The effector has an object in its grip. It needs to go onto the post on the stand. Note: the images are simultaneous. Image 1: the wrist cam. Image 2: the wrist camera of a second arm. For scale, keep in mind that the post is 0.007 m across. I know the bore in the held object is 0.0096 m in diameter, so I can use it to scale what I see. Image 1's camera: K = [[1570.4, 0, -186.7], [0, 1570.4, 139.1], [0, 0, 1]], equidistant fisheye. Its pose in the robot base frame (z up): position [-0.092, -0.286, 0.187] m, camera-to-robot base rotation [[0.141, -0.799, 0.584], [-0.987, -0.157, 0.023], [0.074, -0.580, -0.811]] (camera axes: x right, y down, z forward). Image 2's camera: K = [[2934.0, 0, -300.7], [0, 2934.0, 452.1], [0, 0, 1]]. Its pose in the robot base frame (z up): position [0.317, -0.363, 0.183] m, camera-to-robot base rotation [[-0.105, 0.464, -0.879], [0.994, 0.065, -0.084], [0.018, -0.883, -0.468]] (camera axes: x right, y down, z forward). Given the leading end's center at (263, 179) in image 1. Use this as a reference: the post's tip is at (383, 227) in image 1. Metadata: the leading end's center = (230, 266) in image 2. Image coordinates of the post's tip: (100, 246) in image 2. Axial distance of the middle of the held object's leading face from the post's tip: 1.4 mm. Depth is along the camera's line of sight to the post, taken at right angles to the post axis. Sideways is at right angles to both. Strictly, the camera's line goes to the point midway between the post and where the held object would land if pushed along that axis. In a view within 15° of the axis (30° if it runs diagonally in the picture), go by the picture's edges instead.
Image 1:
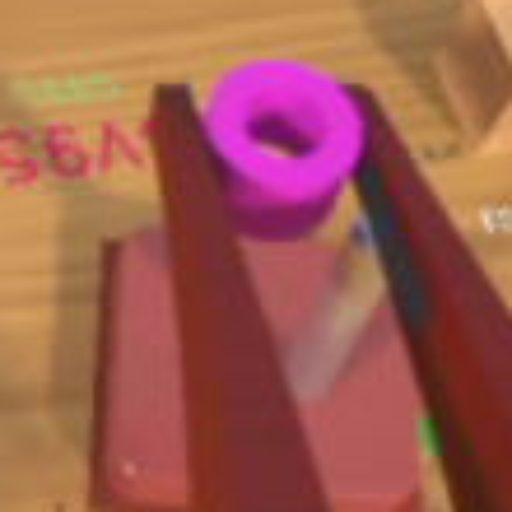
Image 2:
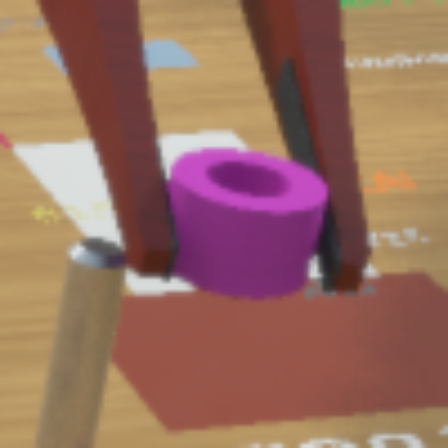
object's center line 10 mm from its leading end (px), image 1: (283, 126)
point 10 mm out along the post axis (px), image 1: (408, 176)
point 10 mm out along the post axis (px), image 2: (115, 165)
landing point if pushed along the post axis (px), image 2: (228, 277)
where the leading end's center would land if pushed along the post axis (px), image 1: (261, 186)
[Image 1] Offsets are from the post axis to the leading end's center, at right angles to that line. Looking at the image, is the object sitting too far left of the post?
Yes
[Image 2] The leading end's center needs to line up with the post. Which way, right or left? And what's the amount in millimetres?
left, 15 mm
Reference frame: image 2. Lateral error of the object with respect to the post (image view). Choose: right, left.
Right
